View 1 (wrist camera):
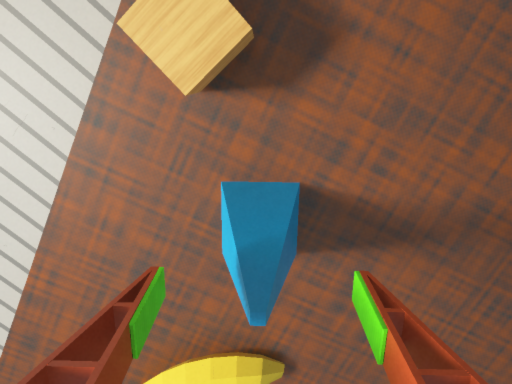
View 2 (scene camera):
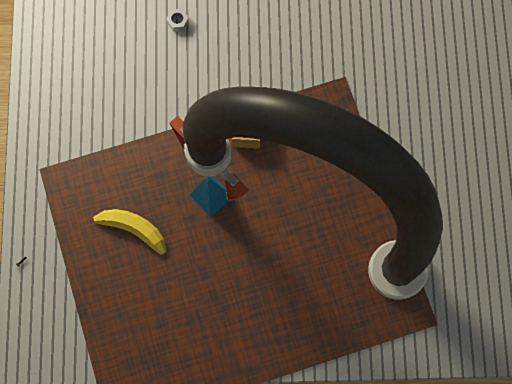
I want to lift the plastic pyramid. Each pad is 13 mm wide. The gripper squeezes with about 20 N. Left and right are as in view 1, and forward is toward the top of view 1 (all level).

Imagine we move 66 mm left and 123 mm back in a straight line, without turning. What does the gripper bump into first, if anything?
Nothing
